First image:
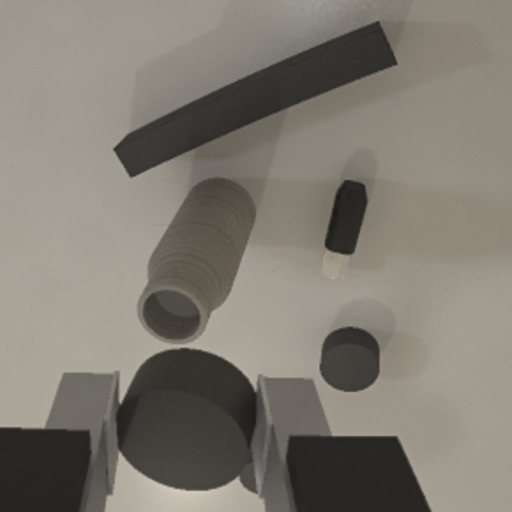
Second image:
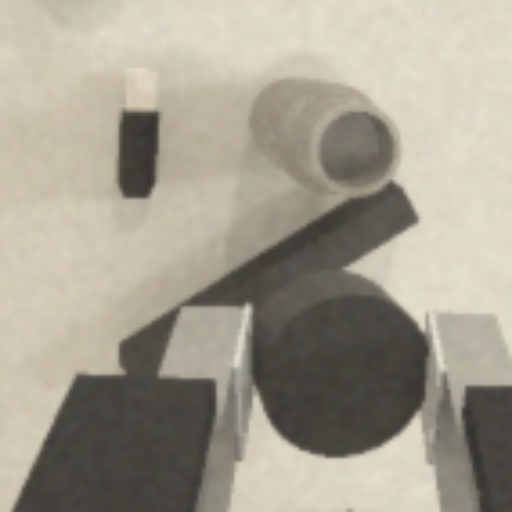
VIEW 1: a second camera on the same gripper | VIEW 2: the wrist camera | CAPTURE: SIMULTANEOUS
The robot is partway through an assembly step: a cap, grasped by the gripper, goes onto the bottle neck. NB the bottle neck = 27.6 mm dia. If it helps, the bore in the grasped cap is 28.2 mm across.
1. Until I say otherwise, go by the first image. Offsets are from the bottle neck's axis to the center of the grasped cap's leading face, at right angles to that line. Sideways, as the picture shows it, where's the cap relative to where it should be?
Too far right

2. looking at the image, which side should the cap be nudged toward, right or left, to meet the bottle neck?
left

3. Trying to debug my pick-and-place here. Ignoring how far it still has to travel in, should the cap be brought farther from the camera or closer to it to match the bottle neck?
Farther
